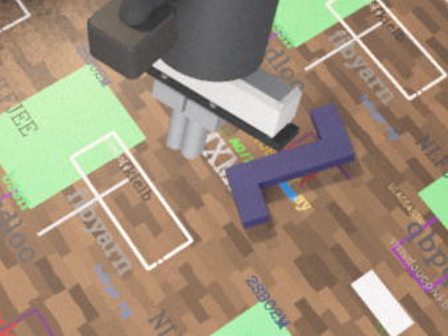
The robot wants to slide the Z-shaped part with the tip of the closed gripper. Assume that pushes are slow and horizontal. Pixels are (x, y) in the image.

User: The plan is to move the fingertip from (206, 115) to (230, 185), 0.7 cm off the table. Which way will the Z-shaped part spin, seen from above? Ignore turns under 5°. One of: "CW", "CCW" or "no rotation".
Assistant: CCW
